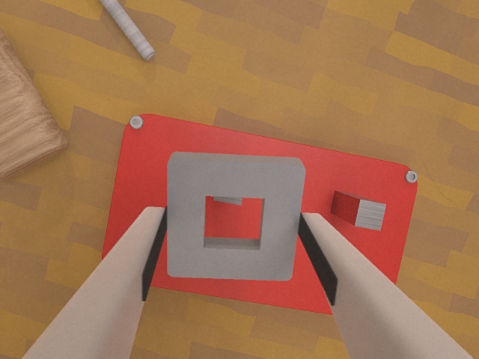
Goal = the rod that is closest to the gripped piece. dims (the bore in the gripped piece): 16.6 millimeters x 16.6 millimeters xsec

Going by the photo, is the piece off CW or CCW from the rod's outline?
It's off 9° CCW.

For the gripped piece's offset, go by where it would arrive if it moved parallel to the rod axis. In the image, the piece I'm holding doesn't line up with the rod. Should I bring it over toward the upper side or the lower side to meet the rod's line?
upper

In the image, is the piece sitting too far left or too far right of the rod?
Left

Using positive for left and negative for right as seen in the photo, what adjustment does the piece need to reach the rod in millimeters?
-2.5 mm

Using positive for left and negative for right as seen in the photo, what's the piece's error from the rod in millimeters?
+2.5 mm

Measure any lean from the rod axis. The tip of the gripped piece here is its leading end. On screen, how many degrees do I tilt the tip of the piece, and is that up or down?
17°, down

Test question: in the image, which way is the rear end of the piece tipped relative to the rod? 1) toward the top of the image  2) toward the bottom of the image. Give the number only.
2

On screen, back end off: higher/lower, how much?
Lower, 17°
